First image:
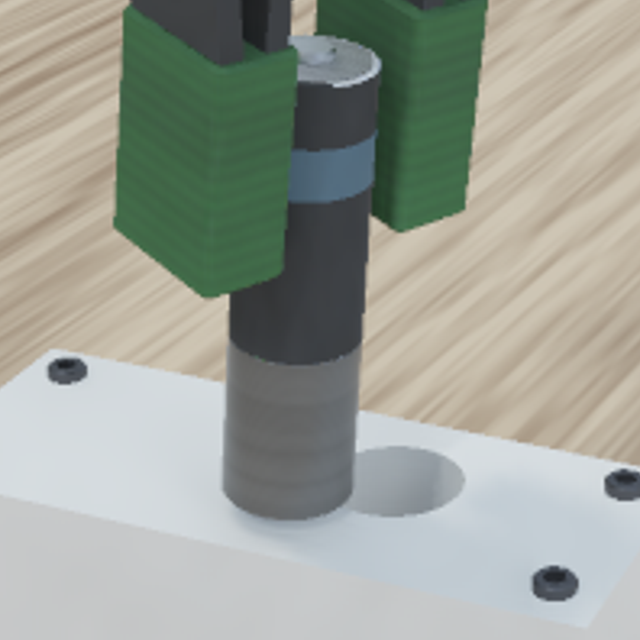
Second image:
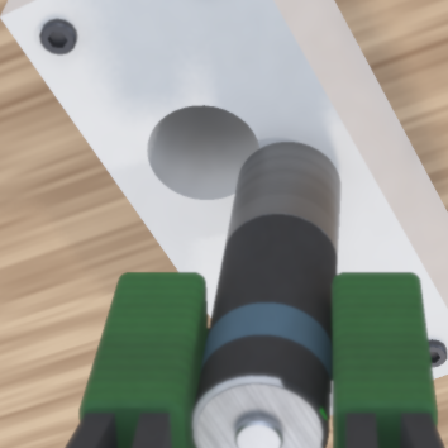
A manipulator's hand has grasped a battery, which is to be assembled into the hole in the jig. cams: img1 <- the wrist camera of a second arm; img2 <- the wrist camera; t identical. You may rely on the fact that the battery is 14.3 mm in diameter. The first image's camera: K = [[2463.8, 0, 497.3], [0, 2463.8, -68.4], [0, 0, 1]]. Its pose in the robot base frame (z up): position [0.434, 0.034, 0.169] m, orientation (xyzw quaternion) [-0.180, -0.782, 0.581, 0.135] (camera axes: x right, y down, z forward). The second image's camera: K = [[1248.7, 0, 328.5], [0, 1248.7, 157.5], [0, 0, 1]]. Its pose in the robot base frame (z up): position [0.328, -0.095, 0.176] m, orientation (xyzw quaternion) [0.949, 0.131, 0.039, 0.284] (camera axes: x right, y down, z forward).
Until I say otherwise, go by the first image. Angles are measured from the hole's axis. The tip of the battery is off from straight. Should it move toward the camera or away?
toward

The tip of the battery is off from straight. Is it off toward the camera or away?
away

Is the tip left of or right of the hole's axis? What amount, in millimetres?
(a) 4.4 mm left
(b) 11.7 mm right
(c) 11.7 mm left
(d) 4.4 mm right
c

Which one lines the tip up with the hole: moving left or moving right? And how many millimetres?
right, 11.7 mm

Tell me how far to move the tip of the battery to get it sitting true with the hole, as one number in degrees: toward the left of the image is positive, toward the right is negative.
-4°

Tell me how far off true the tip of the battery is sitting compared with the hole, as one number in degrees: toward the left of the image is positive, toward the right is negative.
4°

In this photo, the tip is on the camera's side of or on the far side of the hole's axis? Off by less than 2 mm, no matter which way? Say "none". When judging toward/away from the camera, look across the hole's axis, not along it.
camera's side
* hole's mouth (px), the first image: (394, 480)
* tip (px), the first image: (287, 487)
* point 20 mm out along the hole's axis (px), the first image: (392, 315)
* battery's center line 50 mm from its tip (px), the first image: (310, 57)
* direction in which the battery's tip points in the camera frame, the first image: [-0.07, 0.95, 0.32]
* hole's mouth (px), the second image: (203, 153)
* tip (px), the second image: (289, 185)
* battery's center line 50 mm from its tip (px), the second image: (259, 433)
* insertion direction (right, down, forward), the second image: [0.00, -0.55, 0.84]
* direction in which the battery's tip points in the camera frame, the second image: [0.03, -0.49, 0.87]
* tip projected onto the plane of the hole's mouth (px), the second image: (289, 178)
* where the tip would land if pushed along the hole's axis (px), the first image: (287, 502)

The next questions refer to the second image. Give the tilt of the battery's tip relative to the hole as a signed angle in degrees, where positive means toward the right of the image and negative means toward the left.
+2°

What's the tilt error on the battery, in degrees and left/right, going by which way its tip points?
2° right

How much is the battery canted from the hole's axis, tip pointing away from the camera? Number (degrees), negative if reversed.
4

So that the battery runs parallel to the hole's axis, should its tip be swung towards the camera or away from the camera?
towards
